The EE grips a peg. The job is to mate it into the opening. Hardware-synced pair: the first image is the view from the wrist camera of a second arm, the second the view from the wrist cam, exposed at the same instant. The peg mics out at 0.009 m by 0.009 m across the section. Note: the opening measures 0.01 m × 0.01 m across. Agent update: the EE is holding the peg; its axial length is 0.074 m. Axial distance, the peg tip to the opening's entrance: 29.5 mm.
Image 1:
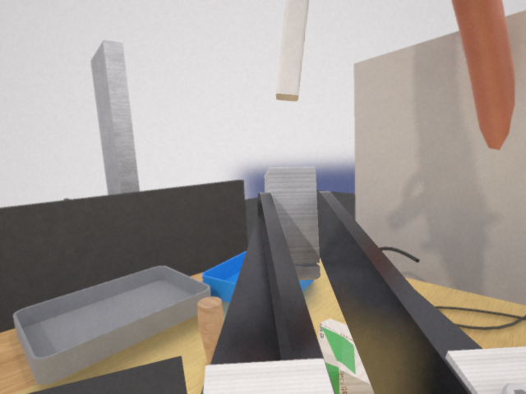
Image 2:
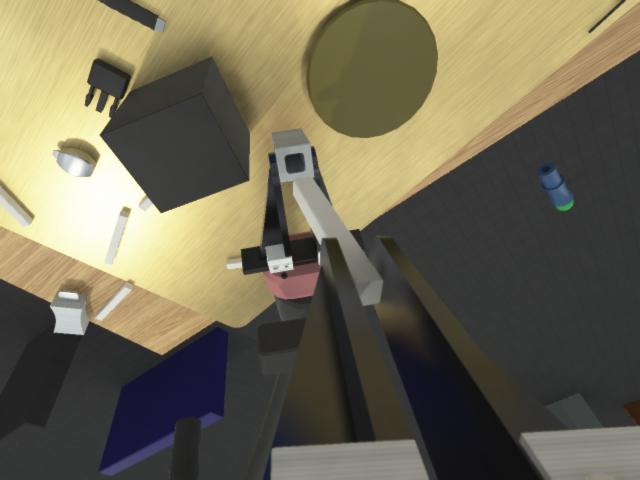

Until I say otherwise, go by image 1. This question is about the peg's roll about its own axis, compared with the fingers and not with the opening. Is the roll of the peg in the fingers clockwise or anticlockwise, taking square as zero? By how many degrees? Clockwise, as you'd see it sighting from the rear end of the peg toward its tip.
Clockwise, 1°
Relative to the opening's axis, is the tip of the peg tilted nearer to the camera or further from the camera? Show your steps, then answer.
Tip at (287, 97)
30 mm back along its center line: (295, 22)
If it were straight, that would be at (284, 27)
The difference has a component of 4.8 px nearer to the camera
At about 1.55 px/mm, that's 4.8 / 1.55 = 3.1 mm
Its rear end leans asin(3.1 / 30) = 6° that way, so its tip points further from the camera
So: Further
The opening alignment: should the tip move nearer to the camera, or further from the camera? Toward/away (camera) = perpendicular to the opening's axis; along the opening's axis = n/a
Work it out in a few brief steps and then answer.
Image 1: tip at (287, 97), opening at (288, 170)
Image 2: tip at (303, 186), opening at (295, 163)
Let g be the gap along the axis, d the offset away from image 1's camera, and s the offset to the right in image 1
s ≈ 0.7 mm
In image 1 it looks 29.5 mm out along the axis: 0.99 g - 0.17 d = 29.5
In image 2 it looks 10.7 mm out along the axis: 0.28 g - 0.89 d + 0.36 s = 10.7
Solving: g = 29.4 mm, d = -2.5 mm
So: Further
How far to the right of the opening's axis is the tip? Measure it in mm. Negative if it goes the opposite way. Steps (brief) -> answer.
Tip at (287, 97), opening at (288, 170)
Gap along the axis ≈ 29.5 mm
Pushed straight in, it lands at (289, 169)
Its miss has a component of 1.6 px to the right
Scale that way ≈ 2.51 px/mm
Offset = 1.6 / 2.51 = 0.6 mm
So: +0.6
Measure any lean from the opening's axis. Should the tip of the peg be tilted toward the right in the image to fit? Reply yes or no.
yes
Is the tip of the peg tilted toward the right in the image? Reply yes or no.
no
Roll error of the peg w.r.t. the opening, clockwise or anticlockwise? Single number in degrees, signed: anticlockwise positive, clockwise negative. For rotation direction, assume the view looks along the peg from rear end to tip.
-8
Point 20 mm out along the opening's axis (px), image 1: (286, 122)
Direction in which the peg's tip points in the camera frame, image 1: [-0.10, 0.99, 0.04]
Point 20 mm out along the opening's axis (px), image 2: (299, 175)
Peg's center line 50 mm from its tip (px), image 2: (340, 248)
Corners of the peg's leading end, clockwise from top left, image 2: (293, 178), (313, 176), (312, 195), (293, 197)
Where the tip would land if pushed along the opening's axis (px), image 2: (296, 168)
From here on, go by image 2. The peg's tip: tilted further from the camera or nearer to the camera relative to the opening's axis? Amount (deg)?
Nearer, 9°
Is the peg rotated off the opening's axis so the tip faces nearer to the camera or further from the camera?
Nearer
